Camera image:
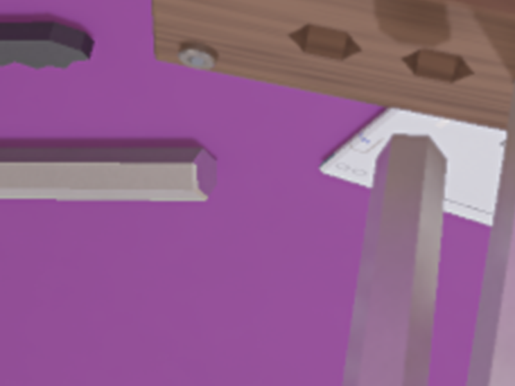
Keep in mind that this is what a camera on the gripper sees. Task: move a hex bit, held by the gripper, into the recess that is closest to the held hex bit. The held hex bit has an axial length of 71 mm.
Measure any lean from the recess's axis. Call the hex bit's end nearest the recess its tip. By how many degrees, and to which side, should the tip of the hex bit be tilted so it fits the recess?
2° to the right
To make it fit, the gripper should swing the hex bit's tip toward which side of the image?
Right
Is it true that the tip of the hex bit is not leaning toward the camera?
Yes
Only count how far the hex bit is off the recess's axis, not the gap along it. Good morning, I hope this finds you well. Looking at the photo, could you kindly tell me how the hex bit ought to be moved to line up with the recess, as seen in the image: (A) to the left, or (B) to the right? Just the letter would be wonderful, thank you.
B
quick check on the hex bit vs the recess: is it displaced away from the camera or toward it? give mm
toward the camera, 2 mm
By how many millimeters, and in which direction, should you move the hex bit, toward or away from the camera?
2 mm away from the camera
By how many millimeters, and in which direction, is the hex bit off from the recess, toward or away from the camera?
2 mm toward the camera
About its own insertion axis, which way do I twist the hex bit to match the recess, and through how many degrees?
Clockwise, through 12 degrees.
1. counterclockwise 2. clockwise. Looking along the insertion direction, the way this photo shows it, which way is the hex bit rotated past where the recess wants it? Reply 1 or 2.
1
